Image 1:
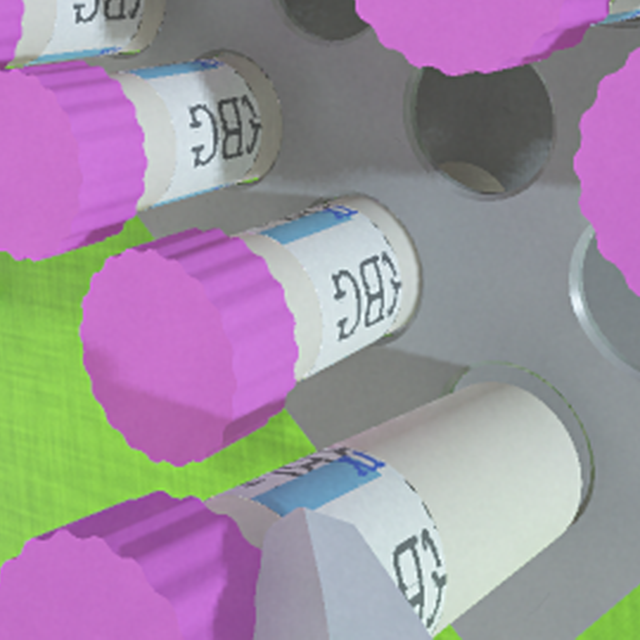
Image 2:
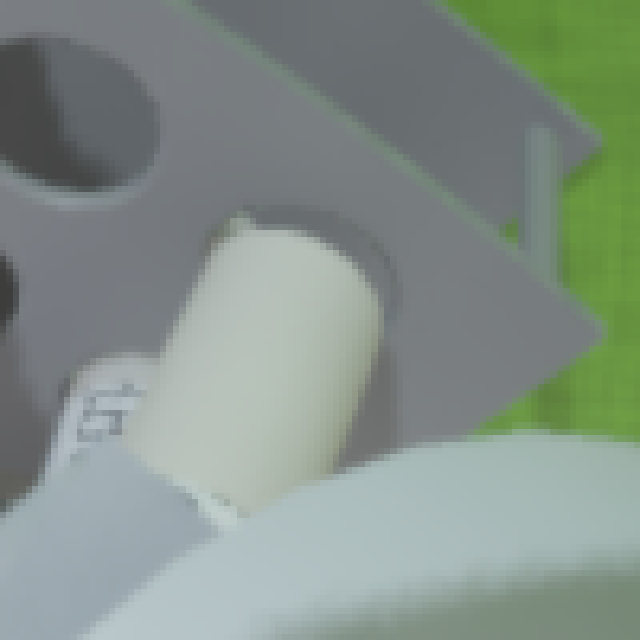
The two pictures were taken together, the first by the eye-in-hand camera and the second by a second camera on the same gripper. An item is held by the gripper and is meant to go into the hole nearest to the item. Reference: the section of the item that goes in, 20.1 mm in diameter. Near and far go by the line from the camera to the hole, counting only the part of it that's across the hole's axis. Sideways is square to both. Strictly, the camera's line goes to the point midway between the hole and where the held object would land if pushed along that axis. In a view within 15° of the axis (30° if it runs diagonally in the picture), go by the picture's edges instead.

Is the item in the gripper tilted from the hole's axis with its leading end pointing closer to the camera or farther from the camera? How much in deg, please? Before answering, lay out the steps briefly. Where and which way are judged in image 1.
If it were straight, the item would be seen about 35° from end-on
It's seen about 28° from end-on
Its rear end leans 35 - 28 = 7° closer to the camera, so its leading end points farther from the camera
Answer: Farther, 7 deg
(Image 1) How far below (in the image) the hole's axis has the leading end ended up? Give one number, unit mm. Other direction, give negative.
1.1
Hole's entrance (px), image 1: (510, 447)
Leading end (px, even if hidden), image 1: (507, 462)
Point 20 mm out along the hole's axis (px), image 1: (436, 507)
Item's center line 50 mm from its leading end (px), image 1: (292, 590)
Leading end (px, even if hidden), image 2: (294, 301)
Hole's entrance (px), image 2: (298, 286)
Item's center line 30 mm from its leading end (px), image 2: (209, 494)
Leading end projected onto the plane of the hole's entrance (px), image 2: (298, 276)
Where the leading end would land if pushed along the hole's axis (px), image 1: (520, 450)
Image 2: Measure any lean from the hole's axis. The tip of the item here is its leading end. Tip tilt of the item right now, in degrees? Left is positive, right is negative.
-8°
